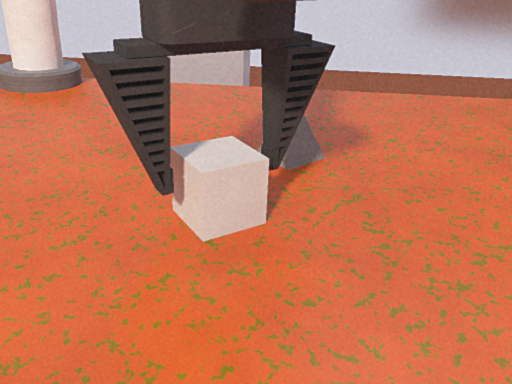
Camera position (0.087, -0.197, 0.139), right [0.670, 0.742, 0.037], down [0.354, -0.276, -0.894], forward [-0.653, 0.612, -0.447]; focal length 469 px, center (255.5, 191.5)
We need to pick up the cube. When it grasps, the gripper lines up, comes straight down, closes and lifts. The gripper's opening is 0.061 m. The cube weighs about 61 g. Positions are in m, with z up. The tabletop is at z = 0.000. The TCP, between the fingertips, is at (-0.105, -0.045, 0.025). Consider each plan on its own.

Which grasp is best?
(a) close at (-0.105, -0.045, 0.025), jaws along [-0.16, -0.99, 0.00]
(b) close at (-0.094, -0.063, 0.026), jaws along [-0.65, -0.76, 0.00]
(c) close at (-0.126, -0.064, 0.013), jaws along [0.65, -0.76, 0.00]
(a)

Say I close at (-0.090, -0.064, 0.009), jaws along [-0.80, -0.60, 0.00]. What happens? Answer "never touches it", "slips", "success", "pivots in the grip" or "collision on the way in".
slips

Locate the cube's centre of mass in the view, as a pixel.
(218, 185)

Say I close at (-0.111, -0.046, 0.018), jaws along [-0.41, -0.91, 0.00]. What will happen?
It's held firmly, and lifts cleanly.

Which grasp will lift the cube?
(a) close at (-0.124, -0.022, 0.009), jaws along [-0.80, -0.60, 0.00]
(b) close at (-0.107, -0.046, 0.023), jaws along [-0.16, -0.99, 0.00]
(b)
